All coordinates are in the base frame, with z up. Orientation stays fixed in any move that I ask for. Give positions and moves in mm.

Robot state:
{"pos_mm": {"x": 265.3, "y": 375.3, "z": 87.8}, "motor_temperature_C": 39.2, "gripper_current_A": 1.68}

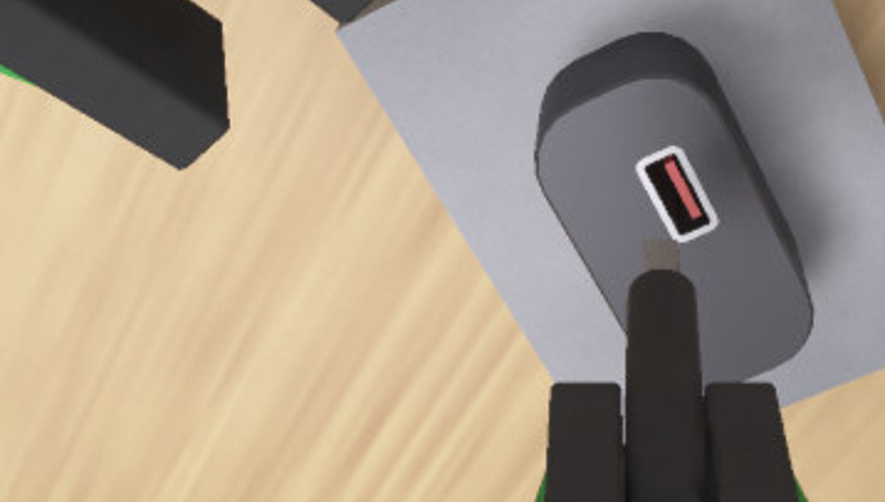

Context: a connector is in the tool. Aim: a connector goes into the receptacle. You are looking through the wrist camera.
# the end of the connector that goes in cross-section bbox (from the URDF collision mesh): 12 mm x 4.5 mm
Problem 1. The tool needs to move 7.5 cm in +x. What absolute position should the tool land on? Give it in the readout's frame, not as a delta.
{"x": 340.3, "y": 375.3, "z": 87.8}
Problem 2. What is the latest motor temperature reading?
39.2 C
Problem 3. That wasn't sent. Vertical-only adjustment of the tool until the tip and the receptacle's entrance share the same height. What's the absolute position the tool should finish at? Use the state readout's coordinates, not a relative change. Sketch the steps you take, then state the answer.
Now at {"x": 265.3, "y": 375.3, "z": 87.8}
Move by {"x": 0.0, "y": 0.0, "z": -20.9}
x: 265.3 + 0.0 = 265.3
y: 375.3 + 0.0 = 375.3
z: 87.8 - 20.9 = 66.9
So: {"x": 265.3, "y": 375.3, "z": 66.9}
